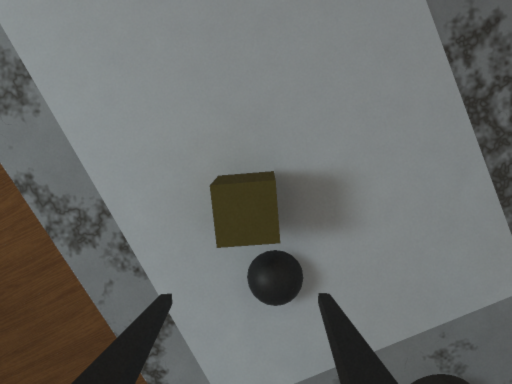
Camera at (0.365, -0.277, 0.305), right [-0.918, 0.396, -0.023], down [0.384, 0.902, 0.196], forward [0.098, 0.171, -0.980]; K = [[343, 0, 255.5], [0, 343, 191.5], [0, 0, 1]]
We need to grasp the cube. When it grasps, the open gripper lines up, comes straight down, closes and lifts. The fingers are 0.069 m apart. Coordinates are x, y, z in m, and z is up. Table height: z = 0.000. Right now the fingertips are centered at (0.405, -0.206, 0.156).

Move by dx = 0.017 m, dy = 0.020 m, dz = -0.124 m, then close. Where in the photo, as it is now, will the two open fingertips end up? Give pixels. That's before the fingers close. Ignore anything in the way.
(203, 251) and (284, 251)

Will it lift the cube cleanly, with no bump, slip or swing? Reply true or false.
false

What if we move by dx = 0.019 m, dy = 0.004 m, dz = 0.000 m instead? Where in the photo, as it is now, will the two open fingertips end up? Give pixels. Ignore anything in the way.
(140, 319) and (283, 318)

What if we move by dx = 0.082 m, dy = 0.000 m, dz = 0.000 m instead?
(24, 356) and (162, 356)

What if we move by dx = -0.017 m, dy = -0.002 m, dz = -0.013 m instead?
(208, 270) and (345, 270)

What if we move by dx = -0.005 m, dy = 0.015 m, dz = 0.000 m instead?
(196, 321) and (340, 321)

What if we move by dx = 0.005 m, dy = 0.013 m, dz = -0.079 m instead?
(202, 260) and (300, 260)

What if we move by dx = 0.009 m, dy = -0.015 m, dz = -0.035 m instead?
(162, 251) and (283, 250)

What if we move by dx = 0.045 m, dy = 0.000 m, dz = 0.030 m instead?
(53, 374) and (224, 374)

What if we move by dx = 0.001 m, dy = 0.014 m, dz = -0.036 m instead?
(196, 289) and (315, 288)
